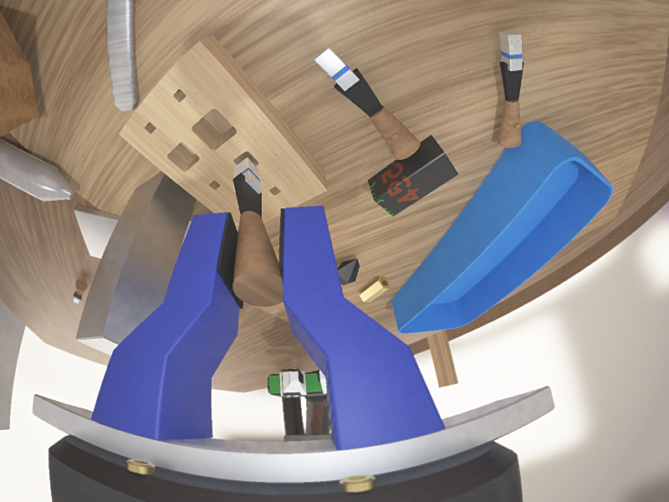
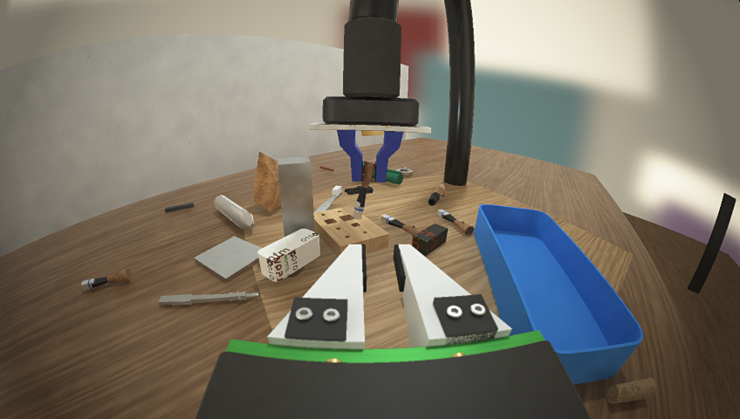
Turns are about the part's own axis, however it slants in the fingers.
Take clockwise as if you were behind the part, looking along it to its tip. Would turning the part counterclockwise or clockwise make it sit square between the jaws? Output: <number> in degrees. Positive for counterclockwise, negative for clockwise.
-30

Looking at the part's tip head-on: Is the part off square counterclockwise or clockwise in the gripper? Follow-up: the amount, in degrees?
Clockwise, 30 degrees

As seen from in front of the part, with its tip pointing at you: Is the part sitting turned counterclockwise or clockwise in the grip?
Clockwise

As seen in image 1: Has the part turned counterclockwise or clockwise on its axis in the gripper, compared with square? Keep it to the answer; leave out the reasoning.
Counterclockwise

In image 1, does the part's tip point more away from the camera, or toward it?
Away
